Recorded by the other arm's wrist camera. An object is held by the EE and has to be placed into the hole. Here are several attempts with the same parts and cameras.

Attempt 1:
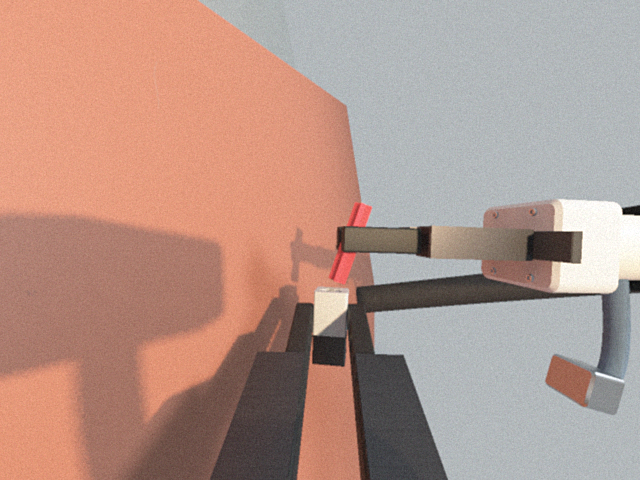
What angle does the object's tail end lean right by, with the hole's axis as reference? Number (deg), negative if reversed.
17

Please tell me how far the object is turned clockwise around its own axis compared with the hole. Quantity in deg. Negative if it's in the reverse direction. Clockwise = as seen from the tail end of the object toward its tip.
1

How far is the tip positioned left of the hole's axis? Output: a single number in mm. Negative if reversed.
-3.2

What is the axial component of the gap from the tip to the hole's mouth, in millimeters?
2.9

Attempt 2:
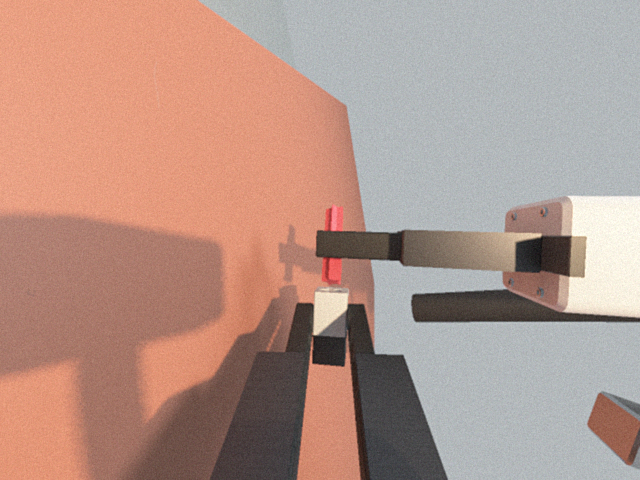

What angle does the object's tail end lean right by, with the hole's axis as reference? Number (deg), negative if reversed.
1

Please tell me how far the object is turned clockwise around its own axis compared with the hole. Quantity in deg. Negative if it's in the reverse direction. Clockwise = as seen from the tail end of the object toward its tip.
-5

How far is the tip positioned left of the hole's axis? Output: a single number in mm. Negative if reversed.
0.1

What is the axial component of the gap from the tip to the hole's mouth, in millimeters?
4.9

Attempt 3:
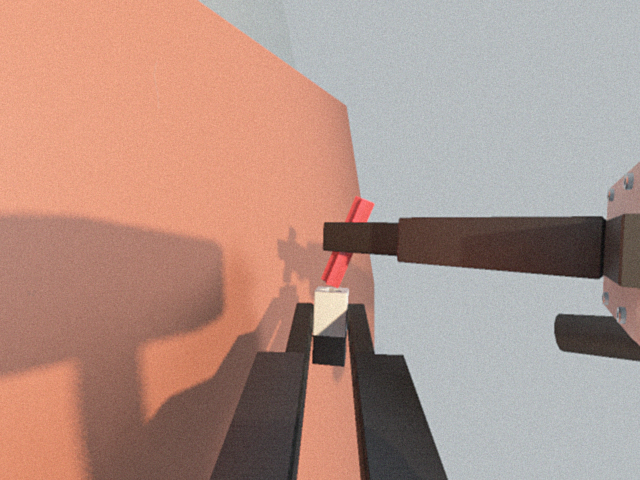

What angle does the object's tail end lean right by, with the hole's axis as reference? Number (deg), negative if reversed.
21

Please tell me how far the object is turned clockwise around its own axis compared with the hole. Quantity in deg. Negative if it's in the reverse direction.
2

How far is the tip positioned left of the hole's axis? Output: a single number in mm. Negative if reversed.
0.9

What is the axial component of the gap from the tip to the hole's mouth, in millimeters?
4.4

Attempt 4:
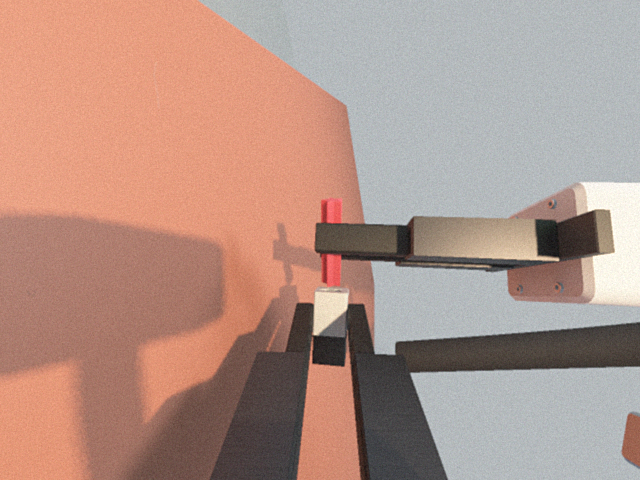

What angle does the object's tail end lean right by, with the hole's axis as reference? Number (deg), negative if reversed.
-1

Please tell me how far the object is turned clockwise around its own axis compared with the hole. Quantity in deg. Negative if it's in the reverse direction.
-1

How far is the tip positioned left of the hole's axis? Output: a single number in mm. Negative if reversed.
0.2

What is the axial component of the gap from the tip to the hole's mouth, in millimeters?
3.3

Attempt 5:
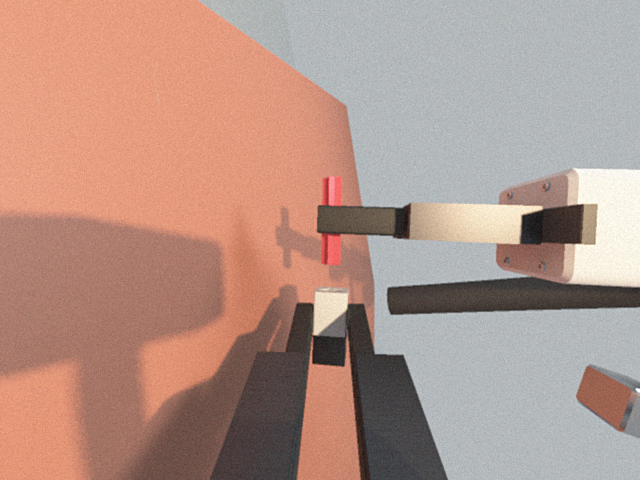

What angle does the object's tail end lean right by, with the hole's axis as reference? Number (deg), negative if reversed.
-1

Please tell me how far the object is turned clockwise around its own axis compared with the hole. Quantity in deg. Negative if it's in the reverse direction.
-2

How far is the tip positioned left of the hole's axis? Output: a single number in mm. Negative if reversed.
0.8

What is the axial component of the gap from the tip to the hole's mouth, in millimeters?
14.7
